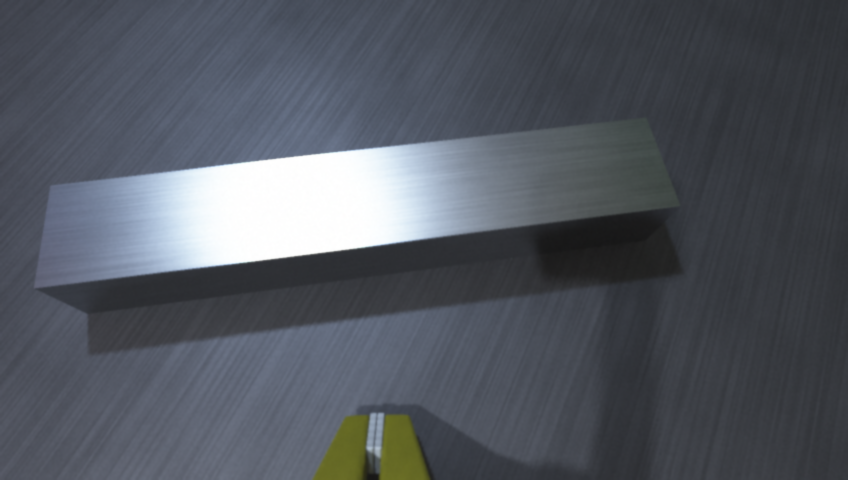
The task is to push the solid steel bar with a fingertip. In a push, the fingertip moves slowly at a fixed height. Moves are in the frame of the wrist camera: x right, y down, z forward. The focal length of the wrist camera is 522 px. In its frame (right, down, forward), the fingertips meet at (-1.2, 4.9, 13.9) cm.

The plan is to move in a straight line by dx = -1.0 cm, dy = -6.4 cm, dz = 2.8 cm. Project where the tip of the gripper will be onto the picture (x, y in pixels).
(356, 193)

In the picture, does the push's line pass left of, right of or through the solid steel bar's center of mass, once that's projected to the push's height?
Left of it

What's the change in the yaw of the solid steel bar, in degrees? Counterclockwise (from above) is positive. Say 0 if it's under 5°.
-13
